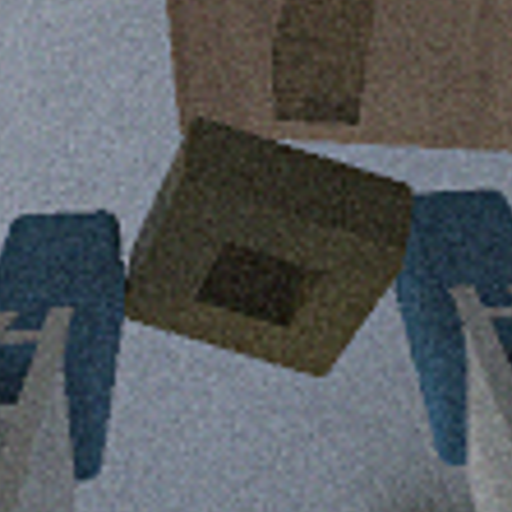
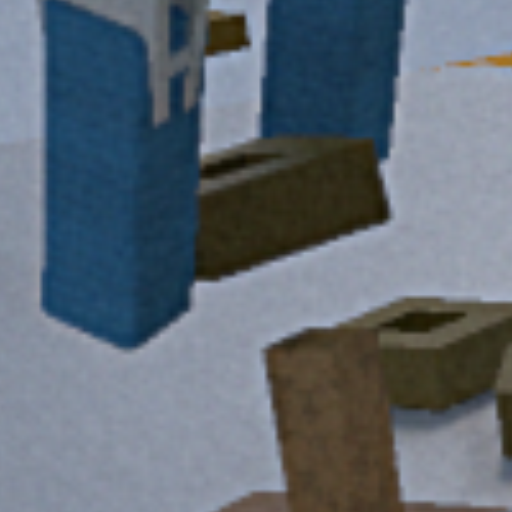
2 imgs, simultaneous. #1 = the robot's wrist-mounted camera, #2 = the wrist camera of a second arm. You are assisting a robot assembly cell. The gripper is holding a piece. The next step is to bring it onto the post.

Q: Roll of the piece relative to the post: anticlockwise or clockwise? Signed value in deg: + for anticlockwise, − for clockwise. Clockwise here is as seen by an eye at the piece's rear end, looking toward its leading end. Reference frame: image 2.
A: -23
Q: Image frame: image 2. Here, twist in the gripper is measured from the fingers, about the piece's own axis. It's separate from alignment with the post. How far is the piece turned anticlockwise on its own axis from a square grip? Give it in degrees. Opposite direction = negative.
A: -22
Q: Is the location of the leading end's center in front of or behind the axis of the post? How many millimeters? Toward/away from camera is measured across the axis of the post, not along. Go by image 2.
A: 7.7 mm behind
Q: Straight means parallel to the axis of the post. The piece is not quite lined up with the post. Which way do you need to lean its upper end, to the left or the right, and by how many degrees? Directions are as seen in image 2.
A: To the right, 6°
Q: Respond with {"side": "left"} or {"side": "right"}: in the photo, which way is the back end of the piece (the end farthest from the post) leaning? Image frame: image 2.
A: {"side": "left"}
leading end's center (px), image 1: (266, 219)
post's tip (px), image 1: (315, 89)
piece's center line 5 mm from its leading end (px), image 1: (260, 266)
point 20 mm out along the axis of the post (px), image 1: (283, 264)
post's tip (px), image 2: (320, 338)
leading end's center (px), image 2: (249, 247)
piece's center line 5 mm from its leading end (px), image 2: (233, 188)
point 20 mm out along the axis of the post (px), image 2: (282, 94)
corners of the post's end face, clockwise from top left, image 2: (262, 348), (309, 326), (377, 328), (331, 351)
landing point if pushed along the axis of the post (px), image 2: (262, 324)
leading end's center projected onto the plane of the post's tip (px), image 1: (277, 165)
